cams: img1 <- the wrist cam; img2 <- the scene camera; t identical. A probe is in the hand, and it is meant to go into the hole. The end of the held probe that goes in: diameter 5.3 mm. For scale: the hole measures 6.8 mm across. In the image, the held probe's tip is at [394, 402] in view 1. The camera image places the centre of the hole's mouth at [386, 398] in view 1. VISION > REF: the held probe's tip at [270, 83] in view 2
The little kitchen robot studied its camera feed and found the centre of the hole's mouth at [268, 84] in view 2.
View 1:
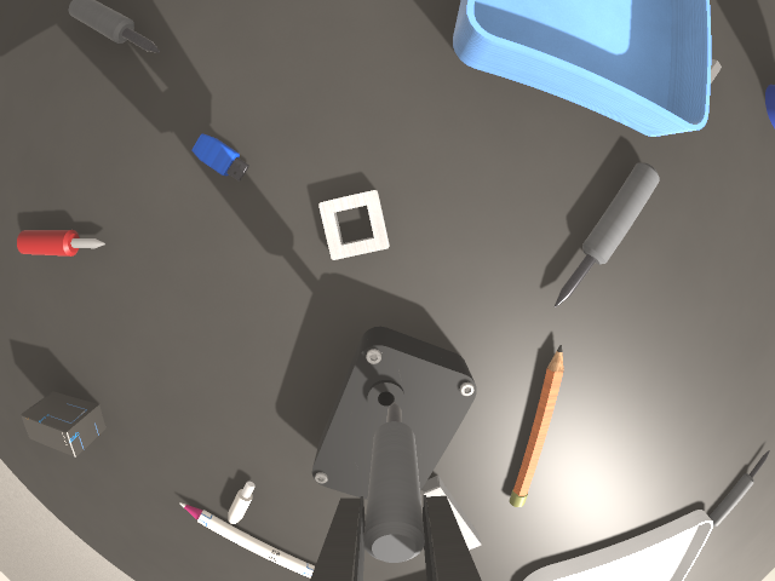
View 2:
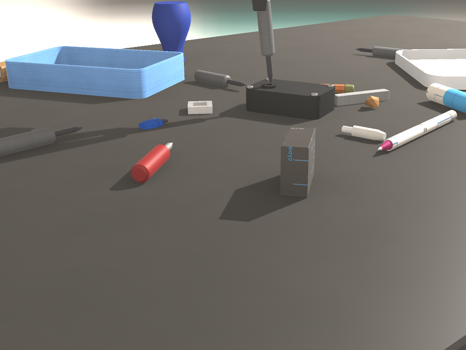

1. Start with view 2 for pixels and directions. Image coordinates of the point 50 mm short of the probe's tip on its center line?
[265, 32]
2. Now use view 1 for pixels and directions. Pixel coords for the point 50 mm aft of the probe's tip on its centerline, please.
[394, 472]
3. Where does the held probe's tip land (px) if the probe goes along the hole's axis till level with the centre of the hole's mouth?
[394, 402]
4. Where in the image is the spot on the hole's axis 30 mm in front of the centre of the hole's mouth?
[386, 442]
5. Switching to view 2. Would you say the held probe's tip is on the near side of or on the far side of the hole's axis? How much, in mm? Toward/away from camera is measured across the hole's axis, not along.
far side, 3.1 mm
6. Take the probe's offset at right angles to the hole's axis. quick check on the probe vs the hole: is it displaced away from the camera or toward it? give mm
away from the camera, 3.1 mm
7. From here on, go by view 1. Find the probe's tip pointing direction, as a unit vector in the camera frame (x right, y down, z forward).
[0.03, -0.15, 0.99]
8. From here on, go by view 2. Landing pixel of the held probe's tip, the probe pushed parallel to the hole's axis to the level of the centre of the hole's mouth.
[270, 83]
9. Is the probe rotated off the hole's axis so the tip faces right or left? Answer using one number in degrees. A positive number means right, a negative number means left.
+6
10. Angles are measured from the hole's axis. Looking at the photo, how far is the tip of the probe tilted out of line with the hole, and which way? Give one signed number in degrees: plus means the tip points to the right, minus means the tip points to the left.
6°
